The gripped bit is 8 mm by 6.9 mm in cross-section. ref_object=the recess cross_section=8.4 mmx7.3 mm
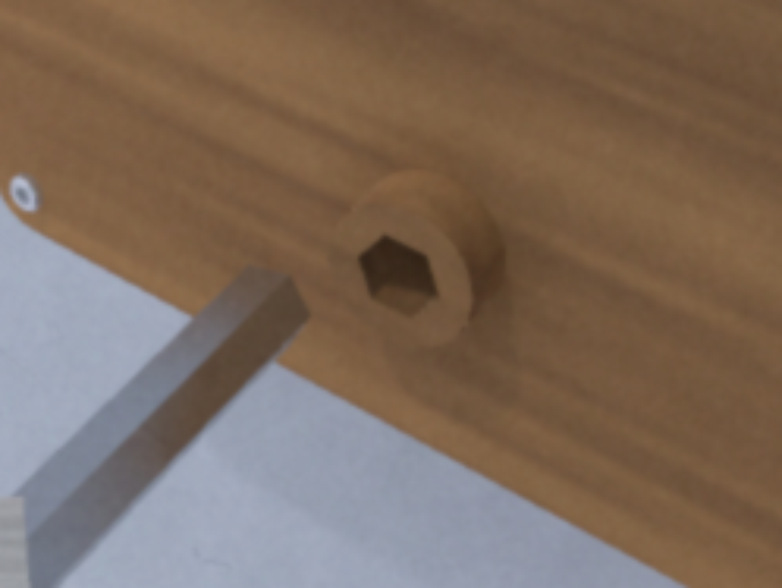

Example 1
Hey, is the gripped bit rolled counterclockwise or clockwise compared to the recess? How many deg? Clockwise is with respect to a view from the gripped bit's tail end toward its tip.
counterclockwise, 11 deg

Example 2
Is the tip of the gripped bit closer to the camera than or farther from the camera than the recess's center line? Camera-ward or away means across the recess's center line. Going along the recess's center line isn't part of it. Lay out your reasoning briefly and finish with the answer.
Tip at (273, 301), recess at (398, 277)
Gap along the axis ≈ 9.1 mm
Pushed straight in, it lands at (333, 245)
Its miss has a component of 25.6 px farther from the camera
Scale that way ≈ 8.23 px/mm
Offset = 25.6 / 8.23 = 3.1 mm
Final answer: farther

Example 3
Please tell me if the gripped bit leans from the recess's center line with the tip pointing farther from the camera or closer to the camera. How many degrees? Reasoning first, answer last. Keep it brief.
Tip at (273, 301)
30 mm back along its center line: (71, 505)
If it were straight, that would be at (50, 512)
The difference has a component of 18.1 px closer to the camera
At about 6.22 px/mm, that's 18.1 / 6.22 = 2.9 mm
Its tail end leans asin(2.9 / 30) = 6° that way, so its tip points farther from the camera
Final answer: farther, 6 deg
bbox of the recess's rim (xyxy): [359, 236, 438, 317]
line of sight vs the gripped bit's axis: 45 deg
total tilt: 6 deg
